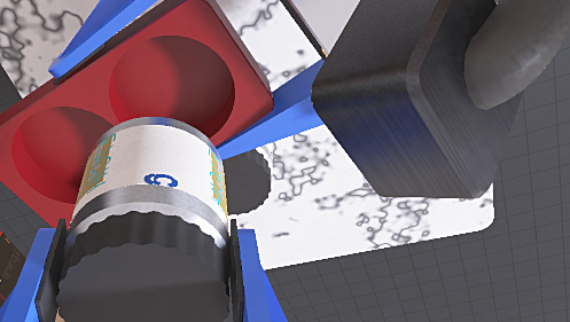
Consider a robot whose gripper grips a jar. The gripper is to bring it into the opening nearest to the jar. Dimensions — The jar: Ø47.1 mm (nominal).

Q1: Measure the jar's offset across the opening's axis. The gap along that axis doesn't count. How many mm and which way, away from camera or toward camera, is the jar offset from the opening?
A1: 1 mm toward the camera.
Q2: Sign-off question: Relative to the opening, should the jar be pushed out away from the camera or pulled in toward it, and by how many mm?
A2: Out away from the camera, 1 mm
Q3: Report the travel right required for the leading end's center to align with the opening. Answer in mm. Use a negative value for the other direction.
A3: +4
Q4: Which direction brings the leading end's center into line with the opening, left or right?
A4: right
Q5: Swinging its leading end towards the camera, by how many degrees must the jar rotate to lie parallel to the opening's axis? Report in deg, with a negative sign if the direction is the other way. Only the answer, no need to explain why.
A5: +0.2
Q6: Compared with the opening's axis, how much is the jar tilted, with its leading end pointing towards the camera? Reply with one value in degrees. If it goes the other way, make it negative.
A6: -0.2
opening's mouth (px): [172, 95]
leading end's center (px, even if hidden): [156, 172]
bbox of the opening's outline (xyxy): [108, 35, 234, 148]
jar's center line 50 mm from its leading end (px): [146, 278]
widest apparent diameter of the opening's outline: 126 px
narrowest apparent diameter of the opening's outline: 112 px
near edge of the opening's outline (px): [177, 35]
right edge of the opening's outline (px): [234, 101]
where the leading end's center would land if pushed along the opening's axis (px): [163, 92]
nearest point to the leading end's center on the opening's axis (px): [167, 176]
